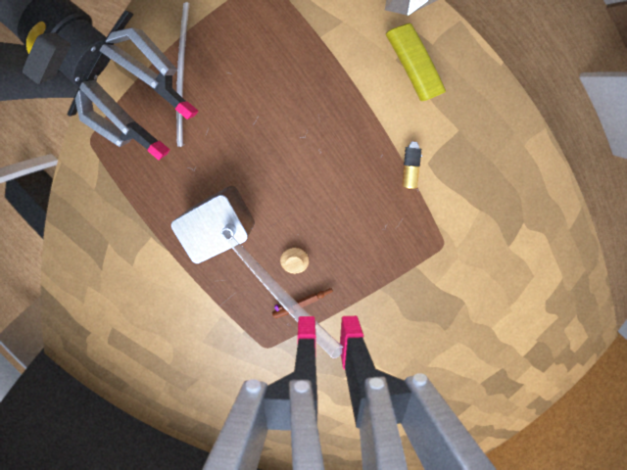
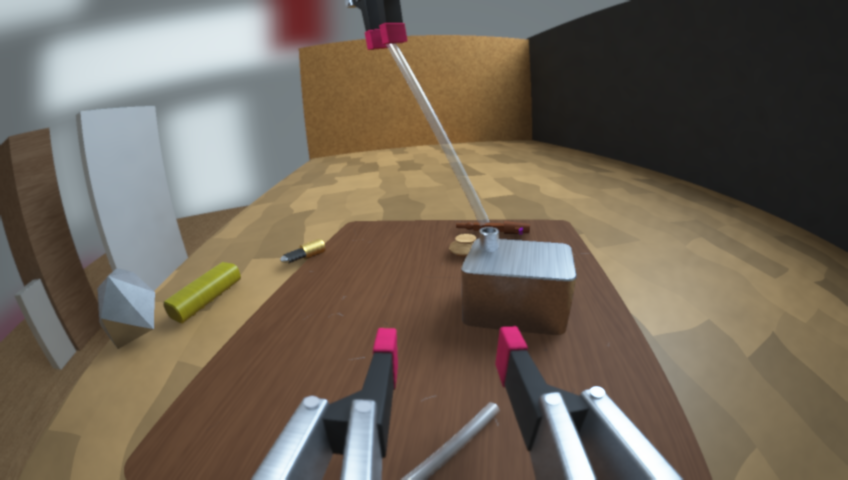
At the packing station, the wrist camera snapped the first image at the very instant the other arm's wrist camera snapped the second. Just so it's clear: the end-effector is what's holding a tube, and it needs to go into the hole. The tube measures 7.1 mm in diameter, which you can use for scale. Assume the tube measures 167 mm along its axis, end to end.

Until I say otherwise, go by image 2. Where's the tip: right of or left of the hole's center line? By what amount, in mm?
Left, 2.7 mm

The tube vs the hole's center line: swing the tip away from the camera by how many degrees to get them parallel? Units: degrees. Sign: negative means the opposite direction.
+20

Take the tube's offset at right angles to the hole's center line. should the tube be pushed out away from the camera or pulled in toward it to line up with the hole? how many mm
pushed out away from the camera, 3.8 mm

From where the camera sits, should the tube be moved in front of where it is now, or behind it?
behind

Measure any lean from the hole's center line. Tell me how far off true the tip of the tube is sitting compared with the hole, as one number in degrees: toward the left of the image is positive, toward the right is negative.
-26°

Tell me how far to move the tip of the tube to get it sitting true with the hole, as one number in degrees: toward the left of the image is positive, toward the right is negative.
26°
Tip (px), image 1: (224, 232)
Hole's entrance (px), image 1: (226, 234)
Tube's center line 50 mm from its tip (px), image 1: (242, 253)
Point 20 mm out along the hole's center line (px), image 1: (220, 243)
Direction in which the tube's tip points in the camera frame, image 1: [-0.55, -0.32, 0.77]
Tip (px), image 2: (485, 223)
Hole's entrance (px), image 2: (488, 230)
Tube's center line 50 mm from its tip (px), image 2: (452, 157)
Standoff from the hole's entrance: 6.3 mm
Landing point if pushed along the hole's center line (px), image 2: (485, 232)
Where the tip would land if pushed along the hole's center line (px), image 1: (226, 230)

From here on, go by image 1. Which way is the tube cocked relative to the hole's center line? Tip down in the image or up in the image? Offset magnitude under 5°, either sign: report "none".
none

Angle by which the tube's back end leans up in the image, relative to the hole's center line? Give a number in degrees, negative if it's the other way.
-1
